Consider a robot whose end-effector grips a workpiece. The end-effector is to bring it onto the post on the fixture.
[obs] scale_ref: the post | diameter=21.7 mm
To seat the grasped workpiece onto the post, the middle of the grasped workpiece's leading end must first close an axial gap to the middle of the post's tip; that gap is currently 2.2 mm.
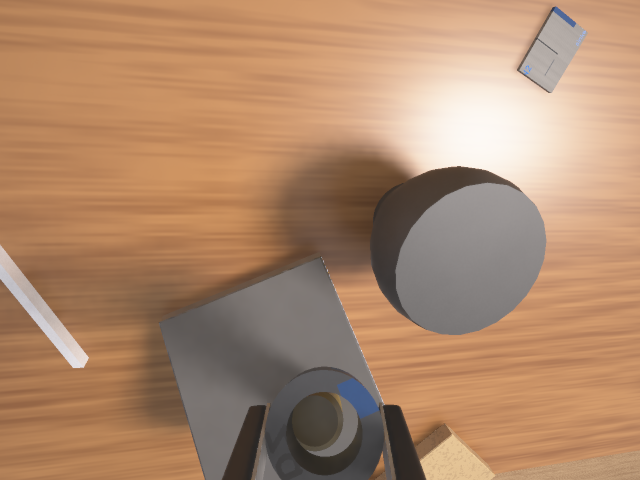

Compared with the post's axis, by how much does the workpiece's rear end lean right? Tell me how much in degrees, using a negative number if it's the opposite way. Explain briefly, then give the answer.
Leading end at [324, 420]
20 mm back along its center line: [324, 431]
If it were straight, that would be at [323, 431]
The difference has a component of 0.6 px right
At about 3.14 px/mm, that's 0.6 / 3.14 = 0.2 mm
Its rear end leans asin(0.2 / 20) = 1° that way, so its leading end points left
Final answer: 1

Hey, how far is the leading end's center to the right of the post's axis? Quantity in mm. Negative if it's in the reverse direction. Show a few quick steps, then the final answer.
Leading end at [324, 420], post at [314, 420]
Gap along the axis ≈ 2.2 mm
Pushed straight on, it lands at [325, 419]
Its miss has a component of 10.7 px right
Scale that way ≈ 2.68 px/mm
Offset = 10.7 / 2.68 = 4.0 mm
Final answer: 4.0

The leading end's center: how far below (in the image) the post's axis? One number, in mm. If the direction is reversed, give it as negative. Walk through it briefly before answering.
Leading end at [324, 420], post at [314, 420]
Gap along the axis ≈ 2.2 mm
Pushed straight on, it lands at [325, 419]
Its miss has a component of 1.6 px toward the top of the picture
Scale that way ≈ 2.91 px/mm
Offset = 1.6 / 2.91 = 0.5 mm
Final answer: -0.5

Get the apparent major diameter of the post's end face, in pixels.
51 px

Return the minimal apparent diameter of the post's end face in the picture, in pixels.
47 px

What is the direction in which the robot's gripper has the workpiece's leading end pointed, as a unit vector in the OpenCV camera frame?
[0.02, 0.26, 0.97]
